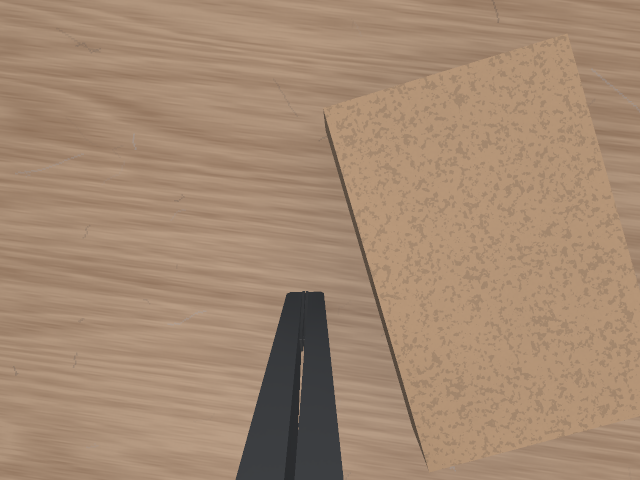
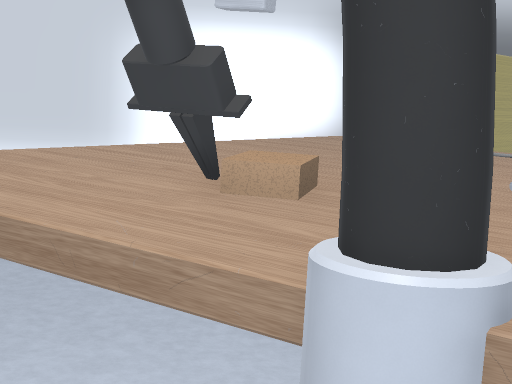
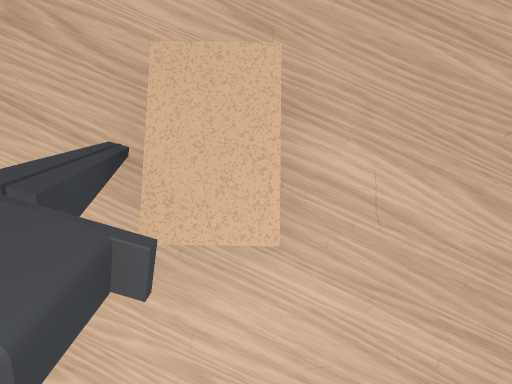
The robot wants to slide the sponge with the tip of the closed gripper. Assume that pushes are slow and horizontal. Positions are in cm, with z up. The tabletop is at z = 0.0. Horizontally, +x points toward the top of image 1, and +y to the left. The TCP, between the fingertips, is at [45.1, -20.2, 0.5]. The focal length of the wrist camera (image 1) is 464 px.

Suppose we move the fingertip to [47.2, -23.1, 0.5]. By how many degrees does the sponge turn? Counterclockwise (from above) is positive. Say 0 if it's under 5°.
-12

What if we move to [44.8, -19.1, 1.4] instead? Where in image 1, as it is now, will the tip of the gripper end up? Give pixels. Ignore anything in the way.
[267, 310]
